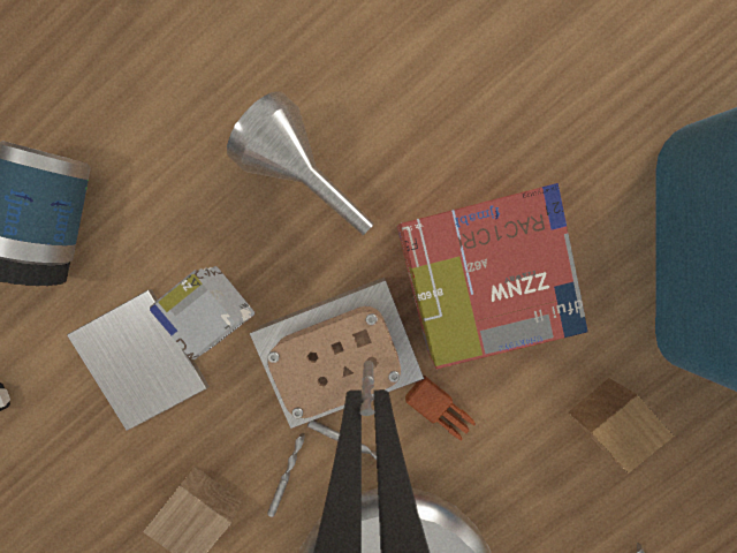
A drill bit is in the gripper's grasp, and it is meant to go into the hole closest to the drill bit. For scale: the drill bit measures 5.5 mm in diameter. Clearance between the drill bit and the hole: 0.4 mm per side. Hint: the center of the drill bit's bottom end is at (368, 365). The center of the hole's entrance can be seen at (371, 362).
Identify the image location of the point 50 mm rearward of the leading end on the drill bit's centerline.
(367, 401)

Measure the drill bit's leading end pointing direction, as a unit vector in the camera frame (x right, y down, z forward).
[0.01, -0.05, 1.00]

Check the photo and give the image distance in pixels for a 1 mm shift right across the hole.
1.8

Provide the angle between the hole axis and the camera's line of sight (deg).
19°

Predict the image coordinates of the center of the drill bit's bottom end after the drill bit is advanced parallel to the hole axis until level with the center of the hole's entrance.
(368, 361)

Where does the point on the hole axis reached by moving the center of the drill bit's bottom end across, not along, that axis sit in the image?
(371, 367)

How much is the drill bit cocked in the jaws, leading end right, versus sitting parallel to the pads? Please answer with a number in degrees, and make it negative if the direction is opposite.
+1

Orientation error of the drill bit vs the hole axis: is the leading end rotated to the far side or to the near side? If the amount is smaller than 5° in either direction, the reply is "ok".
ok

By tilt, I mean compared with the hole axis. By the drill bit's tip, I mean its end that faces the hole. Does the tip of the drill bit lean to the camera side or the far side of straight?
It leans to the far side, by 3°.

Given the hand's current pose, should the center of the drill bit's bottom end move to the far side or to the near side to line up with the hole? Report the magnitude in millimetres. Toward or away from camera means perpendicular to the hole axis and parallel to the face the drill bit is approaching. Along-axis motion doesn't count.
Far side, 1.0 mm

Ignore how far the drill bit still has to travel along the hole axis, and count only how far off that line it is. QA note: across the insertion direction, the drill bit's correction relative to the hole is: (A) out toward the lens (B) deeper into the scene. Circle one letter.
B

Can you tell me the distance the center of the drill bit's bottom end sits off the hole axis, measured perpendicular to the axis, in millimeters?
2.0 mm
